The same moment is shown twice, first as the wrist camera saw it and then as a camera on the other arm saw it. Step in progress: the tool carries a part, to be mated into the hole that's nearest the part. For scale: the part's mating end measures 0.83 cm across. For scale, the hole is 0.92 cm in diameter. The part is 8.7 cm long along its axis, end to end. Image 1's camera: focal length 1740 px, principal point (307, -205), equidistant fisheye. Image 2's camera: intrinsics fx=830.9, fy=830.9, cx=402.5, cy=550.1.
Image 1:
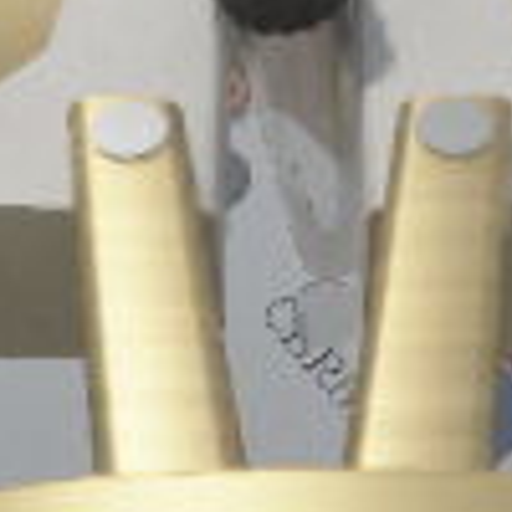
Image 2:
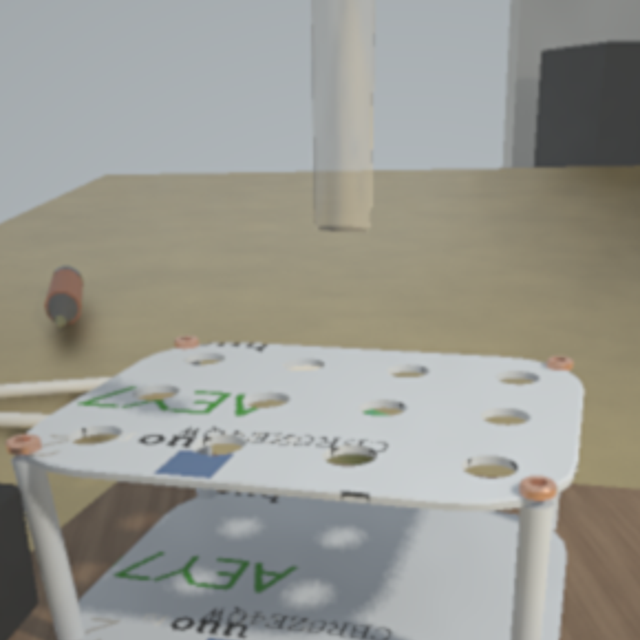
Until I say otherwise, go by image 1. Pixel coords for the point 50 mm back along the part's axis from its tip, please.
(305, 98)

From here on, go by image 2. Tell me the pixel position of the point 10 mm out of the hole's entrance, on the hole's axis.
(347, 397)

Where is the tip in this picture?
(342, 228)

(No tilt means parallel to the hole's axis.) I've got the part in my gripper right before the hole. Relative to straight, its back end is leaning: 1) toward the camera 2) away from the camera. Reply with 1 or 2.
2

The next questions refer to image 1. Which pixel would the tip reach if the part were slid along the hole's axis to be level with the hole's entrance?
(326, 311)

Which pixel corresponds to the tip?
(331, 244)

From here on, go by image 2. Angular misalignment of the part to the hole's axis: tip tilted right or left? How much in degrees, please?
left, 2.7°

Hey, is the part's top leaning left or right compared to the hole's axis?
right

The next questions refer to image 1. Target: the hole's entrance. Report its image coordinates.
(327, 313)

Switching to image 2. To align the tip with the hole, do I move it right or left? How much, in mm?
left, 0.2 mm

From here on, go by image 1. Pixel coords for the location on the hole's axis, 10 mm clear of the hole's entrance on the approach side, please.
(328, 297)

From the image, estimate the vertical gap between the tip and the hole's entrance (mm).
35.4 mm

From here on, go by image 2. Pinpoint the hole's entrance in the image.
(350, 455)

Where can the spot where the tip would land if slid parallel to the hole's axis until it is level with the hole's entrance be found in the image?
(351, 455)

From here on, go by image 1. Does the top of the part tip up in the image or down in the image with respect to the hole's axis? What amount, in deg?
down, 0.3°

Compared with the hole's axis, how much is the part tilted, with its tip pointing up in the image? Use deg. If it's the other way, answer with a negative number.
0.3
